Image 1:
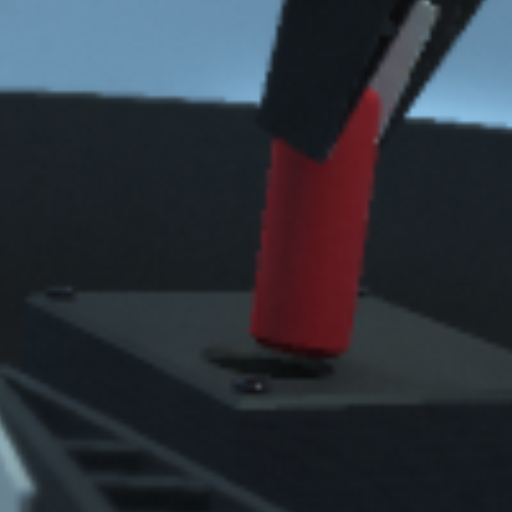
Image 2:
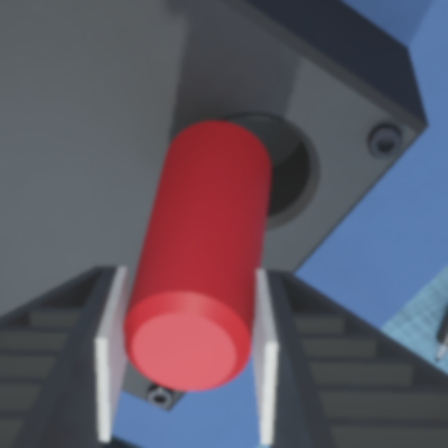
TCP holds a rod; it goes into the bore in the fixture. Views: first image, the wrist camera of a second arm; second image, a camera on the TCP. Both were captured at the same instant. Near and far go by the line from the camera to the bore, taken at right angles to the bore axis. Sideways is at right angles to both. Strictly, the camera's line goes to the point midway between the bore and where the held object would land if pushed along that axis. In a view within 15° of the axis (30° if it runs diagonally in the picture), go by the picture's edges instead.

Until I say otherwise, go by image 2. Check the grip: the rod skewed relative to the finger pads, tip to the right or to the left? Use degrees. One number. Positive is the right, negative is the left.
5
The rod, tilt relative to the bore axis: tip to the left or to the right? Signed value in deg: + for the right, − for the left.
5
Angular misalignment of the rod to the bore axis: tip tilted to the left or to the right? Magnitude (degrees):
right, 5°
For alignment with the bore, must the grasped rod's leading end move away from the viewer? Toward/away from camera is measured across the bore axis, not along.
yes
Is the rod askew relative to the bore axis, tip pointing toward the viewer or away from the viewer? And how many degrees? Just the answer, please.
away, 1°
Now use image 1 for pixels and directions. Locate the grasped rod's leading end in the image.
(297, 350)
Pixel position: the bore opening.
(267, 361)
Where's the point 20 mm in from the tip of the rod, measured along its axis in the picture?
(312, 240)
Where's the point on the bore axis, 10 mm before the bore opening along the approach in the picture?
(272, 306)
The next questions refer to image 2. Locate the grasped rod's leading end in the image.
(218, 164)
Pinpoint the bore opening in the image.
(251, 175)
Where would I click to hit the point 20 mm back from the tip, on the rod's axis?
(206, 232)
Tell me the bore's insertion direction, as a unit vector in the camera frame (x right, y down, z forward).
[0.01, -0.75, 0.66]
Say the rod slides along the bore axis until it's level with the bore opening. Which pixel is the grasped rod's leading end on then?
(218, 158)
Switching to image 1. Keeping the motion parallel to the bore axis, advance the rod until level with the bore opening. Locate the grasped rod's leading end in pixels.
(296, 360)
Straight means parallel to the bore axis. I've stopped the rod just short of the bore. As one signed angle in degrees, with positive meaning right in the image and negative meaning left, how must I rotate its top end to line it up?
-3°
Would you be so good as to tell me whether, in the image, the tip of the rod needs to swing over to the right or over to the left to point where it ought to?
It needs to swing 3° over to the right.
